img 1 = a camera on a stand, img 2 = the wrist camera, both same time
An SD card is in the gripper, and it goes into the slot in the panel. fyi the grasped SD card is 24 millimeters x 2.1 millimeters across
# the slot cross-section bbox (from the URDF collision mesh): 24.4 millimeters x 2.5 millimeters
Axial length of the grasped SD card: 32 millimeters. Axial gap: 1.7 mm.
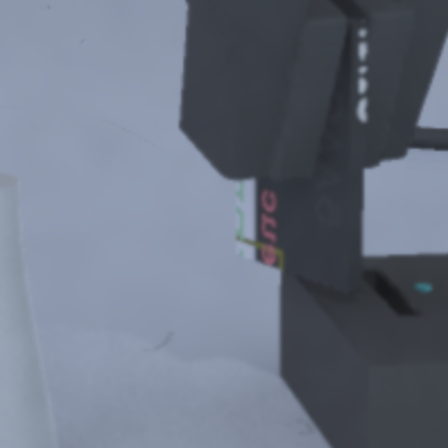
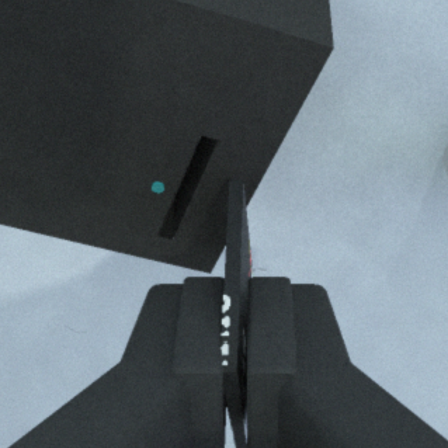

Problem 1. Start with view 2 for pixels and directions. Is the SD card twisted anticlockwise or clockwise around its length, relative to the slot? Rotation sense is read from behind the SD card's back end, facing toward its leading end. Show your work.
Across its leading end, its midline runs from [235, 231] to [248, 231]
Matched to the slot, that would run from [236, 230] to [248, 233]
So it's rolled about 23° anticlockwise
Answer: anticlockwise
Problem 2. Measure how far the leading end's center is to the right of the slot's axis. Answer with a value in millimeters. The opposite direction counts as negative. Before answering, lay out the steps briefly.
Leading end at [242, 231], slot at [185, 193]
Gap along the axis ≈ 1.7 mm
Pushed straight in, it lands at [242, 223]
Its miss has a component of 58.6 px to the right
Scale that way ≈ 6.41 px/mm
Offset = 58.6 / 6.41 = 9.1 mm
Answer: 9.1
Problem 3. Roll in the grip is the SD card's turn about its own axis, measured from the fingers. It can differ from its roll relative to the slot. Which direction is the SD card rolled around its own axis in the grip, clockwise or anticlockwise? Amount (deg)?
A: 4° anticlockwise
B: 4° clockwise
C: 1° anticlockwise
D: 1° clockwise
A
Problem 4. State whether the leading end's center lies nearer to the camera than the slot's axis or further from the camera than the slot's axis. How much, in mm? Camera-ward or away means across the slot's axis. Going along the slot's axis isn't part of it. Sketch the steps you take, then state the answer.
View 2: leading end at [242, 231], slot at [185, 193]
View 1: leading end at [297, 273], slot at [387, 290]
Let g be the gap along the axis, d the offset away from view 2's camera, and s the offset to the right in view 2
s ≈ 9.1 mm
In view 2 it looks 5.1 mm out along the axis: 0.74 g + 0.67 d - 0.03 s = 5.1
In view 1 it looks 1.9 mm out along the axis: 0.97 g + 0.21 d - 0.11 s = 1.9
Solving: g = 1.6 mm, d = 6.2 mm
Answer: 6.2 mm further
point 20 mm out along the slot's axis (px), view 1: [391, 127]
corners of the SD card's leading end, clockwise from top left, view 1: [236, 255], [250, 253], [362, 292], [347, 294]
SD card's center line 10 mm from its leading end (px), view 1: [298, 192]
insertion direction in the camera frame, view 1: [-0.01, 0.94, 0.35]
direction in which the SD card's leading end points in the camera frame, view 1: [-0.01, 0.94, 0.35]
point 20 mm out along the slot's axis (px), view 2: [175, 301]
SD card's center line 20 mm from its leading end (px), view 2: [238, 339]
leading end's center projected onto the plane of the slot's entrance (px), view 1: [297, 286]
